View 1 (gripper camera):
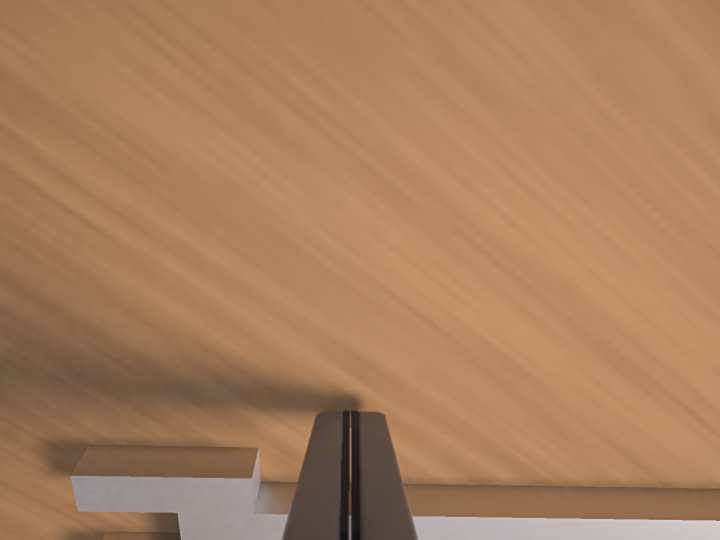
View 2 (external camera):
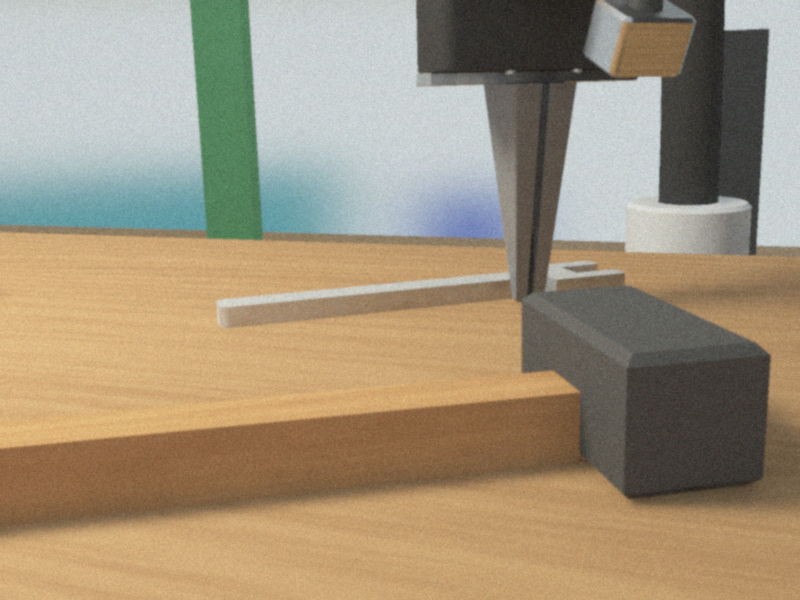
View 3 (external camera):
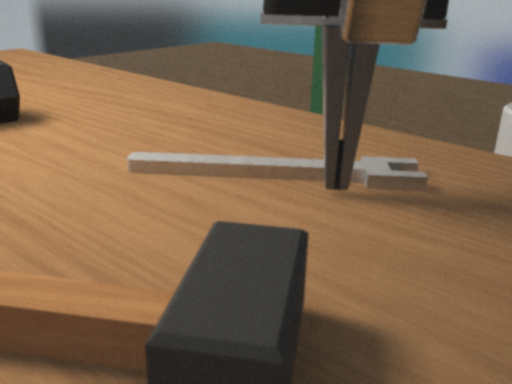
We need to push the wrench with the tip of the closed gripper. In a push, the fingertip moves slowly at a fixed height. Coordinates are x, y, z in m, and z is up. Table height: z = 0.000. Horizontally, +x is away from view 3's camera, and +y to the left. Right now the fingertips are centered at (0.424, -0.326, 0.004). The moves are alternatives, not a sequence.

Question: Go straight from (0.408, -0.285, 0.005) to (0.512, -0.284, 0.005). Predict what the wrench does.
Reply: It slides, and turns clockwise by about 25° (seen from above).

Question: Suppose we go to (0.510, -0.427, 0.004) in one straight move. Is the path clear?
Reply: No.

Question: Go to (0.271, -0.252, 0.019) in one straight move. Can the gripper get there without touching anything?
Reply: No

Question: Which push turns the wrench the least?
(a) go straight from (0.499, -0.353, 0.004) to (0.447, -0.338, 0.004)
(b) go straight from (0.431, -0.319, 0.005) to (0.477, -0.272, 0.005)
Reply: (b)

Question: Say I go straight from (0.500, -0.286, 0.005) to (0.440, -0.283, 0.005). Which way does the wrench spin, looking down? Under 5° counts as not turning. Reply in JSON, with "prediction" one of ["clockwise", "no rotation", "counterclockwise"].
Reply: {"prediction": "counterclockwise"}

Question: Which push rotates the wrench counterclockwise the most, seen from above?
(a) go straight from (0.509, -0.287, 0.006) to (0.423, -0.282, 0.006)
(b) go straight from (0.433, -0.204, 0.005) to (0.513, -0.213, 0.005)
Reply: (a)

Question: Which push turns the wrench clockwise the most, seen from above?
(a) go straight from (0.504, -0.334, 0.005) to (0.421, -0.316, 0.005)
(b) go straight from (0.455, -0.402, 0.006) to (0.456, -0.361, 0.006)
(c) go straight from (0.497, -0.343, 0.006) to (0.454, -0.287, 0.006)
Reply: (a)

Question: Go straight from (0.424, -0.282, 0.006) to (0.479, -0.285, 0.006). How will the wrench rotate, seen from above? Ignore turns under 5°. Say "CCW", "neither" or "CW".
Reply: CW
